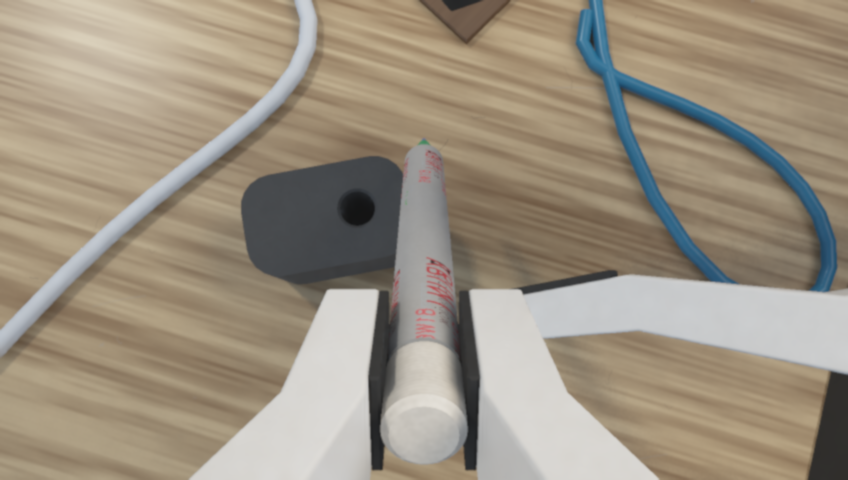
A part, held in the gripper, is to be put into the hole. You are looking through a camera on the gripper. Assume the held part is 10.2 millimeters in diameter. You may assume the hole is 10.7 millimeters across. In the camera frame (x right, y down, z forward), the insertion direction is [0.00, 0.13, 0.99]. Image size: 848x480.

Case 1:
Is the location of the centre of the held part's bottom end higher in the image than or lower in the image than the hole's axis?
Higher
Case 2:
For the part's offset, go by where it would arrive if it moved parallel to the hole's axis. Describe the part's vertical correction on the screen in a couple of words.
Move it down
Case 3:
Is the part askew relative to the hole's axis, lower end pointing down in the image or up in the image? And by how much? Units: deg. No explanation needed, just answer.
31° up
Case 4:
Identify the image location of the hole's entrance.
[357, 208]
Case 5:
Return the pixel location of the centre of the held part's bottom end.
[423, 139]
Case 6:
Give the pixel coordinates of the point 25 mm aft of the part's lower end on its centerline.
[423, 164]
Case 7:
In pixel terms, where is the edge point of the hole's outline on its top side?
[357, 190]
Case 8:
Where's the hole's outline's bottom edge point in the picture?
[357, 225]
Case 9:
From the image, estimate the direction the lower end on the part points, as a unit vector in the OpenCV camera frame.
[0.00, -0.39, 0.92]
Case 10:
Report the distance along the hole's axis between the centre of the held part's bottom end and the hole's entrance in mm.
Unclear from nearly end-on: probably 1 to 23 mm. A side view would help.
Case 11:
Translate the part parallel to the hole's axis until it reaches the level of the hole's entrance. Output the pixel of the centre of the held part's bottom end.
[423, 147]
